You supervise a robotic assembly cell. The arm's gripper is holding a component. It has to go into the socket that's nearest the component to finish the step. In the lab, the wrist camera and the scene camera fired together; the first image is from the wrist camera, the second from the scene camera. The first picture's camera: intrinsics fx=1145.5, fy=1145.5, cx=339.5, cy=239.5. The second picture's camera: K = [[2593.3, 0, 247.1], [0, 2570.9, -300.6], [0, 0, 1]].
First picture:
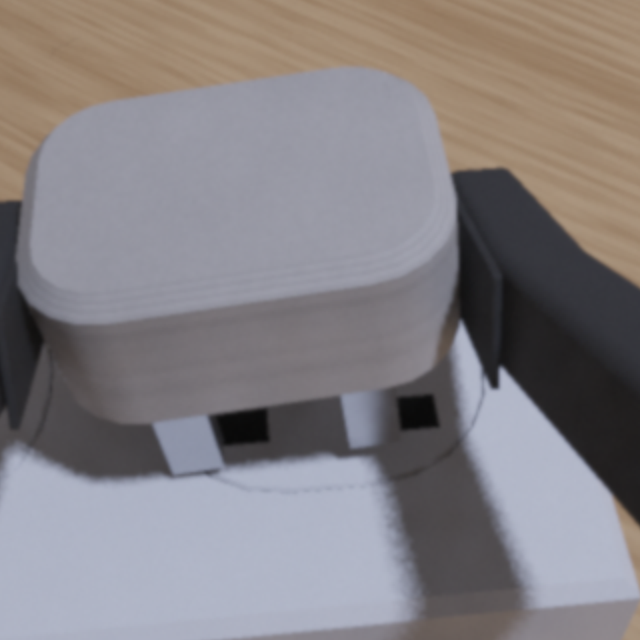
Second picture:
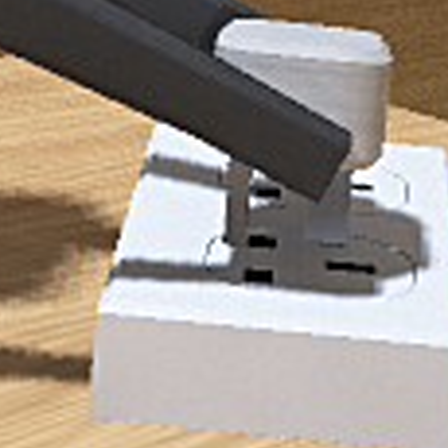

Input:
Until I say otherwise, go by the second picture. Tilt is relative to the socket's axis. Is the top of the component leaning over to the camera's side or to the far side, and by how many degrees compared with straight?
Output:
To the far side, 7 degrees.
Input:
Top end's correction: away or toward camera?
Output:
toward
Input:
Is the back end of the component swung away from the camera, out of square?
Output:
Yes
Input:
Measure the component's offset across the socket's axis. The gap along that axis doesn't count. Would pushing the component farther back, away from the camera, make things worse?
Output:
Yes
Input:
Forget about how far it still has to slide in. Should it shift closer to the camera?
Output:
Yes
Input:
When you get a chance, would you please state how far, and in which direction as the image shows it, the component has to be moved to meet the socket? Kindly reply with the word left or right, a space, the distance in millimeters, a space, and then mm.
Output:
right 5.2 mm
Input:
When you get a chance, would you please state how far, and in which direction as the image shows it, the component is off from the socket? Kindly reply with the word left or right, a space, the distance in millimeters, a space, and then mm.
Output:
left 5.2 mm
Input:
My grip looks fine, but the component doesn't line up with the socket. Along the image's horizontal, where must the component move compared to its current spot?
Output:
To the right of it.
